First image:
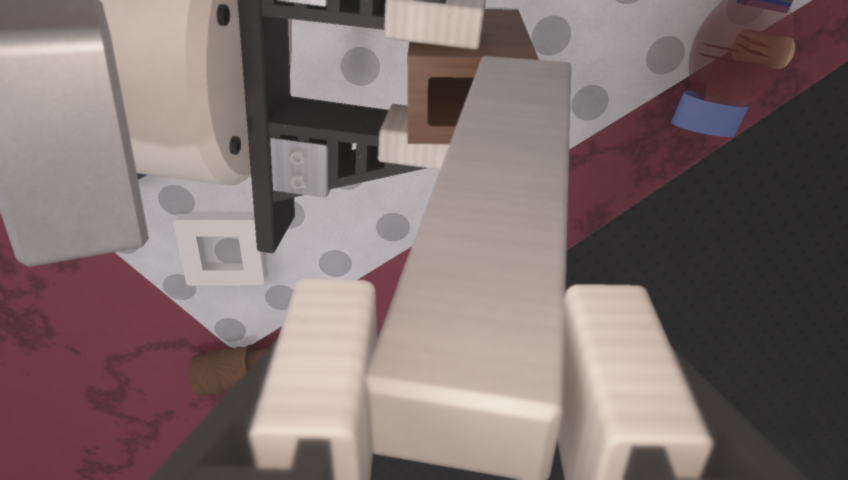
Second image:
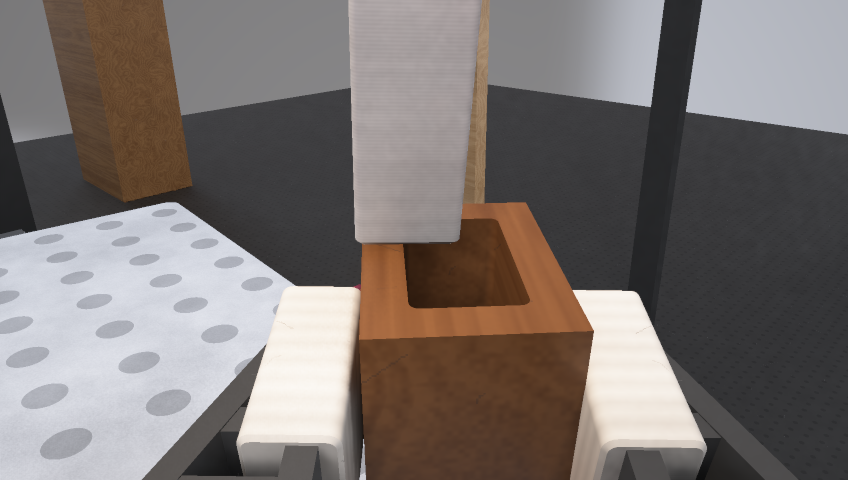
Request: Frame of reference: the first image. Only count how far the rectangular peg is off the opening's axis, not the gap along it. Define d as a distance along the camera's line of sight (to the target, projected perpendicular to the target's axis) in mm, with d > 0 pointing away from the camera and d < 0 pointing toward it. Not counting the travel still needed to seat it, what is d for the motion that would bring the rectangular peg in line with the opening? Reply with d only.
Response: 2.5
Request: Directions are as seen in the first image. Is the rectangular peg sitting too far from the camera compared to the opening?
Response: No
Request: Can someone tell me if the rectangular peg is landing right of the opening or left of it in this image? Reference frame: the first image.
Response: It's landing right of it.
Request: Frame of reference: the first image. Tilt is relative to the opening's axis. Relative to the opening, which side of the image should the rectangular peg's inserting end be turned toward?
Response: Left
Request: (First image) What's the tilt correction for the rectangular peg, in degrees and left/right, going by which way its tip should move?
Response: 10° left
